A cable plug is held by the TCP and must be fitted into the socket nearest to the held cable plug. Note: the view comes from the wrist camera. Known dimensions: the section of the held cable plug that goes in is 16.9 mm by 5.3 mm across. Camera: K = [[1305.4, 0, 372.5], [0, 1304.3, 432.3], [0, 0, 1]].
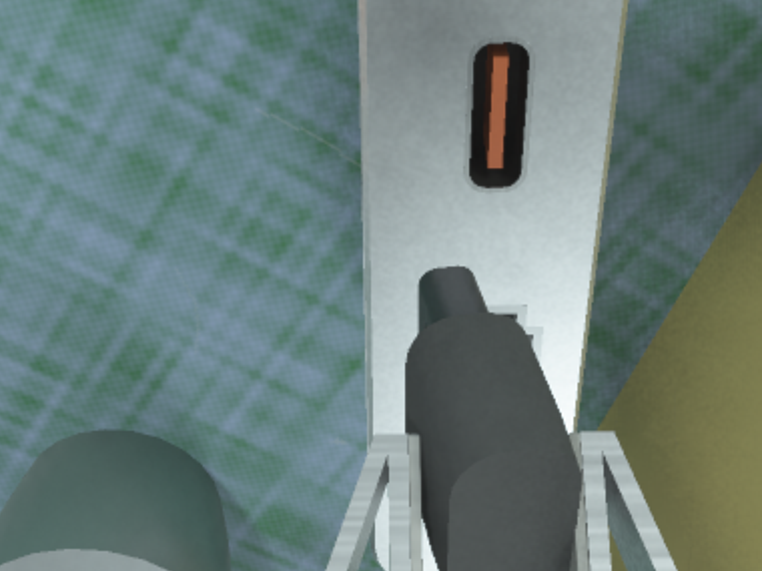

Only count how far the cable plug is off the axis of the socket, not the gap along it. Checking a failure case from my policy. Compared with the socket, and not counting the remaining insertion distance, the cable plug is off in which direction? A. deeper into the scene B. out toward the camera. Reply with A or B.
A
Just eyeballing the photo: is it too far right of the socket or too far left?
It's too far left.
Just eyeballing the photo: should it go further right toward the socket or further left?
It should go further right.
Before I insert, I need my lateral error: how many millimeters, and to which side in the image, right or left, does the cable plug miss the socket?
7.9 mm, left
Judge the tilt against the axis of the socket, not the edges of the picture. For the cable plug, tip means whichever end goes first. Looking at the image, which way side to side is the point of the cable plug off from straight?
Left
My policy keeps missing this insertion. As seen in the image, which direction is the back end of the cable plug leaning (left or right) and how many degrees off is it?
Right, 9 degrees
